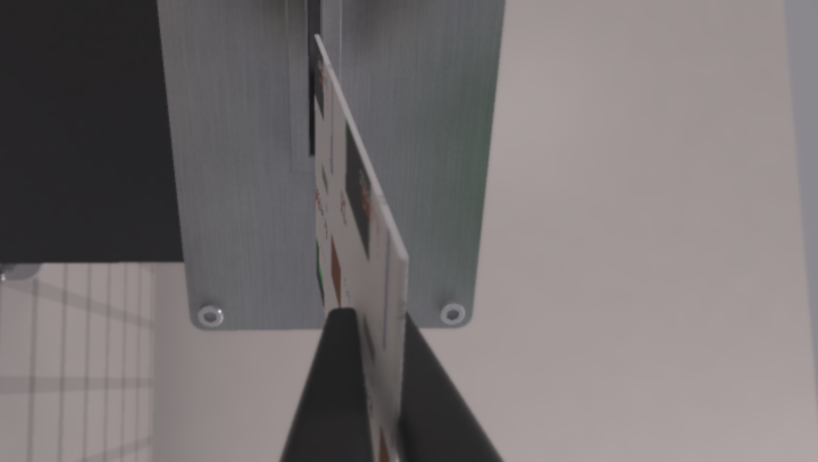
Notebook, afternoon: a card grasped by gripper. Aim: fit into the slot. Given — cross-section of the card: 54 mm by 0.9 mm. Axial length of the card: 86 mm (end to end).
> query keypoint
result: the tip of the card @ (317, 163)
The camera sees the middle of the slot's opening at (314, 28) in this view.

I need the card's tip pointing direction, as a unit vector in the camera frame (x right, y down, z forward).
[-0.14, -0.52, 0.84]
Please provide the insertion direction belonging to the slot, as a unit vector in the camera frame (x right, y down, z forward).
[-0.03, -0.51, 0.86]
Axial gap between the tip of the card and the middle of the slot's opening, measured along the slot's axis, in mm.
Hard to tell when looking along the axis: probably 0 to 12 mm. A side view would help.
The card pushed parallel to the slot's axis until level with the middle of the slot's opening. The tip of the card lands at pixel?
(317, 146)
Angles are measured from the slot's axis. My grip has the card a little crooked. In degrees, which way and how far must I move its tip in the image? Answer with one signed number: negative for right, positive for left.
-6°
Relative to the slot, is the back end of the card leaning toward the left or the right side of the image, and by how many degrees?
Toward the right side, 6 degrees
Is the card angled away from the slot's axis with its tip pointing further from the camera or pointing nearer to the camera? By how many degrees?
nearer, 1 deg
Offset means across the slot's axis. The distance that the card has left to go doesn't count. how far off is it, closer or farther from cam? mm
farther, 25.8 mm
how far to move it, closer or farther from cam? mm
closer, 25.8 mm
